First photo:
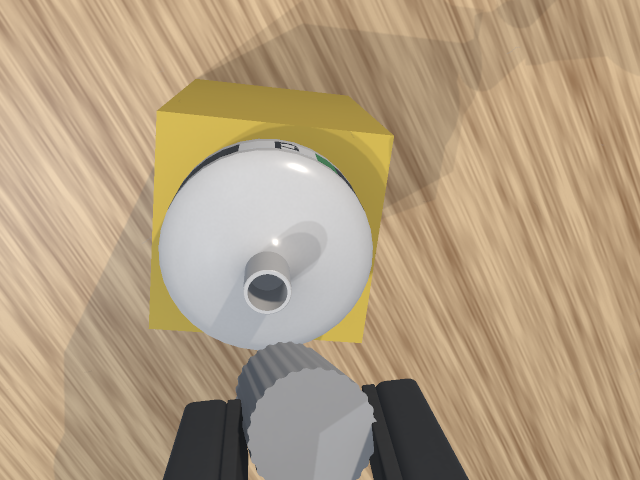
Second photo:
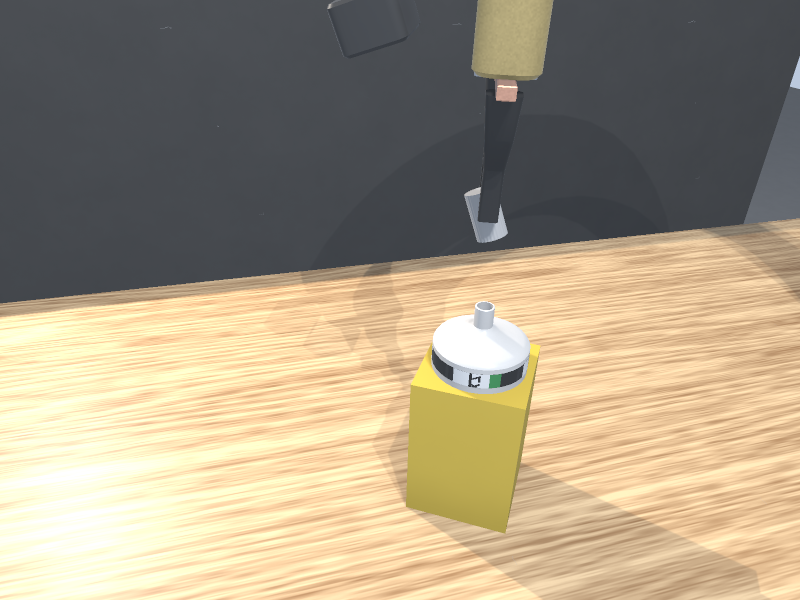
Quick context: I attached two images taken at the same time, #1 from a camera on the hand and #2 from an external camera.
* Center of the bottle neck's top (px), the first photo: (267, 292)
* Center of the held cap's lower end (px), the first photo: (285, 391)
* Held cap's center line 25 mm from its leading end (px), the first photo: (312, 432)
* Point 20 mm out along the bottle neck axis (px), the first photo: (267, 334)
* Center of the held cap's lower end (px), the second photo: (492, 236)
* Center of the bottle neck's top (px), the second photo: (485, 306)
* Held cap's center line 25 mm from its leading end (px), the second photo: (479, 191)
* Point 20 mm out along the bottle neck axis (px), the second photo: (488, 274)
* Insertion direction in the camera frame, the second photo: [-0.02, 0.85, 0.52]
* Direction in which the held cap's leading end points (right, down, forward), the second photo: [0.31, 0.89, 0.33]
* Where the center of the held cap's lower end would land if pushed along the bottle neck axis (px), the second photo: (485, 303)
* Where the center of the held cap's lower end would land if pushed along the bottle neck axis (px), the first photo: (279, 291)
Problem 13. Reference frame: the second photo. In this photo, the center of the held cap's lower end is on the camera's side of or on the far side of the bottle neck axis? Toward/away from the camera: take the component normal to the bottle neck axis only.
Far side
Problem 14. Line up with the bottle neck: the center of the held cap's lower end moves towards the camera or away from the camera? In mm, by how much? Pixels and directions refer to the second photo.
Towards, 2.8 mm
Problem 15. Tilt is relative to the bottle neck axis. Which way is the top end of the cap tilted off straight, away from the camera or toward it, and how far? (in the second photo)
Away from the camera, 7 degrees
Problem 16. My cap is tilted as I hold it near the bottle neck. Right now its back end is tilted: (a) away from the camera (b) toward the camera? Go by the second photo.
a
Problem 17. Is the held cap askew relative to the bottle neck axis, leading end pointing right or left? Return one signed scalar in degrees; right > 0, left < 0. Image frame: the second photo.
21
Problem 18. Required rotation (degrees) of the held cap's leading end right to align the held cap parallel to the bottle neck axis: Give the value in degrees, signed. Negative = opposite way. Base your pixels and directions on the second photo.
-21
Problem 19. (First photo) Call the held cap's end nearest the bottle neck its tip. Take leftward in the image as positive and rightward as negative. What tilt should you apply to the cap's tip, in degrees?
-7°
